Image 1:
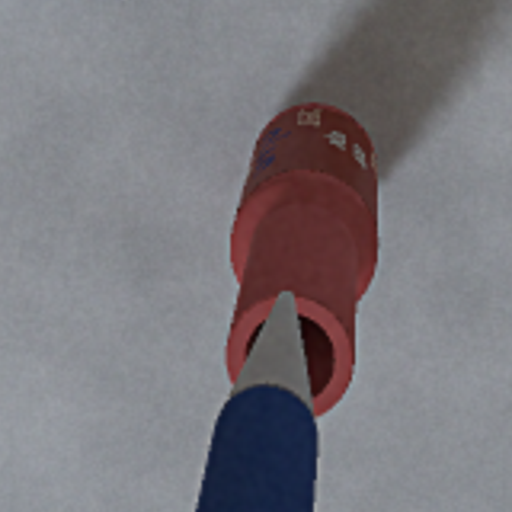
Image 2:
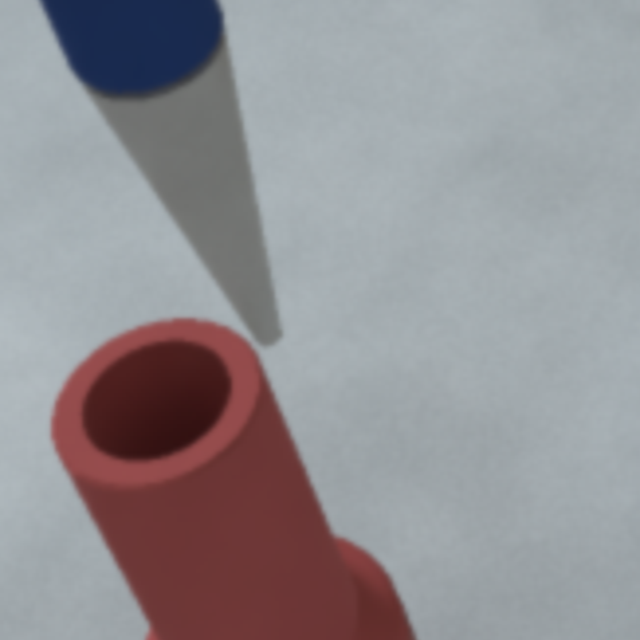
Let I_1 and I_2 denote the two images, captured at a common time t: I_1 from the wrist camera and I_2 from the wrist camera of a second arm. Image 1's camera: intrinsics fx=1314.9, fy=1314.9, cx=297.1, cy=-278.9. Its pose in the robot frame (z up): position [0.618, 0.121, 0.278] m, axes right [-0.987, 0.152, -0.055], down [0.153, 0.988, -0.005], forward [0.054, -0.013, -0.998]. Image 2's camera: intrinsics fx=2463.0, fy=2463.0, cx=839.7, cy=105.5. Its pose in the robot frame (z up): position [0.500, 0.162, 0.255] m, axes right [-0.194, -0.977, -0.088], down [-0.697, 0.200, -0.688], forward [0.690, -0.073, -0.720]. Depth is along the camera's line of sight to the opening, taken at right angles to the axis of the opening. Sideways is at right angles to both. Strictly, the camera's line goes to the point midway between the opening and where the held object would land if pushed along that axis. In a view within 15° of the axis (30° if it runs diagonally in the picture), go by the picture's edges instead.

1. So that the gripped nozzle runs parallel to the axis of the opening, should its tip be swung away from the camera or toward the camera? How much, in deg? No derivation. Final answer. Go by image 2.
0°

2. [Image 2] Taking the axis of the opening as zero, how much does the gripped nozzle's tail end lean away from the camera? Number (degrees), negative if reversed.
0

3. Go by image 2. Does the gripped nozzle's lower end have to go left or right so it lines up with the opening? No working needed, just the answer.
Left

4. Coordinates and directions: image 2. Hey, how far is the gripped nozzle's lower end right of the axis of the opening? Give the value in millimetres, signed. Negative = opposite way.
+10.8
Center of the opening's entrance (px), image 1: (289, 358)
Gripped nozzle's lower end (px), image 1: (286, 298)
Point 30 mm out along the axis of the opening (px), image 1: (274, 475)
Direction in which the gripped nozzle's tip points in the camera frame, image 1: [0.05, 0.00, 1.00]
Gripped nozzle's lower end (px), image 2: (268, 336)
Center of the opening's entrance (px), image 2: (156, 399)
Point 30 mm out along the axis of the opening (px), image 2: (48, 172)
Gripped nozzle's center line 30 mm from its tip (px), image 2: (169, 95)
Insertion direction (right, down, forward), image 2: [0.09, 0.69, 0.72]
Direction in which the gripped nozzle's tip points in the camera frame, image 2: [0.09, 0.69, 0.72]
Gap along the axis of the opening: 7.2 mm
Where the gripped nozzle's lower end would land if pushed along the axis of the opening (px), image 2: (289, 387)
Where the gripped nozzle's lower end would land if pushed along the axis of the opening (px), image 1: (289, 277)

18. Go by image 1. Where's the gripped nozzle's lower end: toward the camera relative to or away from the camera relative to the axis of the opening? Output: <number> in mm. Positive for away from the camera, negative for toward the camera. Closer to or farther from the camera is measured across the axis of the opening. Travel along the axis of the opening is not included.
-11.8

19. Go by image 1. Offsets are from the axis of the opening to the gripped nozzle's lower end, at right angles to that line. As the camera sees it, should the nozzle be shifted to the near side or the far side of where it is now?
the far side
